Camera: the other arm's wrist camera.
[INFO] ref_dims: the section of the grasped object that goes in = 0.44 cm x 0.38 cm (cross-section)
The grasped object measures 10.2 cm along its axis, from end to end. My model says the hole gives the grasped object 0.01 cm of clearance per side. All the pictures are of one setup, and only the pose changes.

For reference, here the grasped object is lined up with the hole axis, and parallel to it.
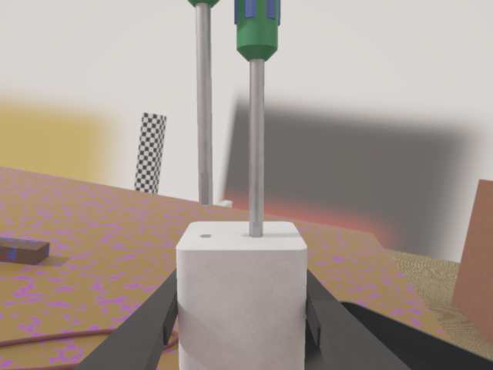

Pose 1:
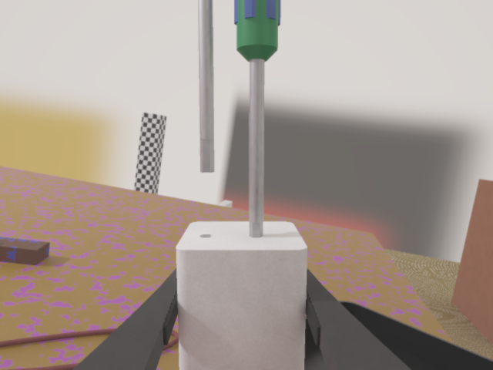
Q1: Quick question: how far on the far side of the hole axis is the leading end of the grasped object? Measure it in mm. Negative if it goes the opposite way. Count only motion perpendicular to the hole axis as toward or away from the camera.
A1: 1
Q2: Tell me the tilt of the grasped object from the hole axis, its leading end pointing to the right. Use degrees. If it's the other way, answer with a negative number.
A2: 0
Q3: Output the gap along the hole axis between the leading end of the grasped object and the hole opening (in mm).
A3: 20

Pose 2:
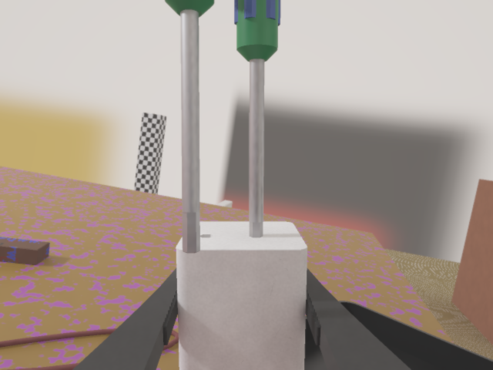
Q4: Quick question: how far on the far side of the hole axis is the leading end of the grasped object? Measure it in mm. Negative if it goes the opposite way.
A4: -22
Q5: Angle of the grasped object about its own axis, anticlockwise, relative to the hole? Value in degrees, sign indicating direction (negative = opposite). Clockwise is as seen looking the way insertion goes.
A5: 11
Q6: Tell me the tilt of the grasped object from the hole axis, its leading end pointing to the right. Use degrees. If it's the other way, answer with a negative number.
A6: -1
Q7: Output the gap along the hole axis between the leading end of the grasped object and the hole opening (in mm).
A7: 2

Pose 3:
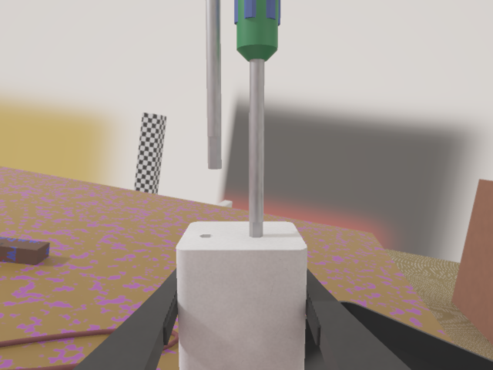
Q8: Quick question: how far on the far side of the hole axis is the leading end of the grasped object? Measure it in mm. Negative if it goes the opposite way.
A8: 3
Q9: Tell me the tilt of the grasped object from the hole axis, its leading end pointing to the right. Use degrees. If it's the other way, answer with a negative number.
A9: 0
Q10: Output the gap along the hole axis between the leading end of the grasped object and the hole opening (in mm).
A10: 21

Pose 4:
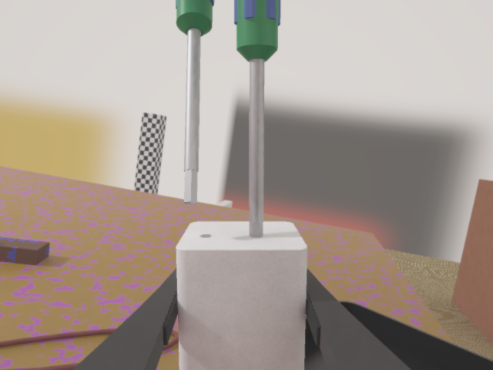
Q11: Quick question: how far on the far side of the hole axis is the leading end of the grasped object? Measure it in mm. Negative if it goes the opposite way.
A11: -3
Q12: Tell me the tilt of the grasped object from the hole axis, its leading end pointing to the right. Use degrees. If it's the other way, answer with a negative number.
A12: -2
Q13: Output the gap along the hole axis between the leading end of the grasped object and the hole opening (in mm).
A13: 11

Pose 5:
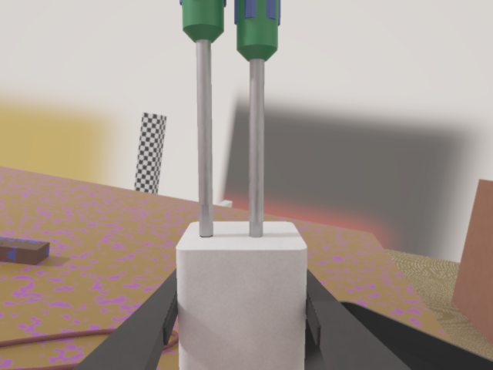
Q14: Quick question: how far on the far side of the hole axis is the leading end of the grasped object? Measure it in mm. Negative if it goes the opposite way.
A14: 0
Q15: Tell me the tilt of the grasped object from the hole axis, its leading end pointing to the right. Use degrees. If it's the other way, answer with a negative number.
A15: 0
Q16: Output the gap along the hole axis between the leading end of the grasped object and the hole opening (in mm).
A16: 0

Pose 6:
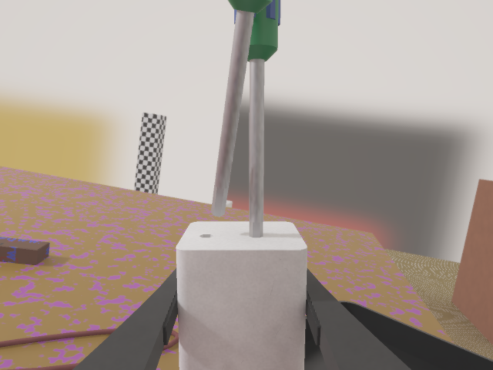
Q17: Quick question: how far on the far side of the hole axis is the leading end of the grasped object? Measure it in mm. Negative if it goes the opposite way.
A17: 2
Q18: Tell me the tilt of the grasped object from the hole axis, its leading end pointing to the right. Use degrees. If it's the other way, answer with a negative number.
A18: -7
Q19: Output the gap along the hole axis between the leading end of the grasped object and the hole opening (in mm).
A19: 7

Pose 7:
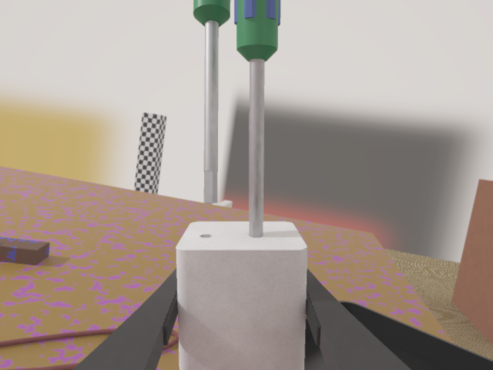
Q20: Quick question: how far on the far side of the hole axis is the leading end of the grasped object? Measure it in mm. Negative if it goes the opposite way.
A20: 1
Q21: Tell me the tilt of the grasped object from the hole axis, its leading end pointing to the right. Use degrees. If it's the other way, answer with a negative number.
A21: -1
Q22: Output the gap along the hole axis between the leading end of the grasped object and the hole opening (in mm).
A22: 10
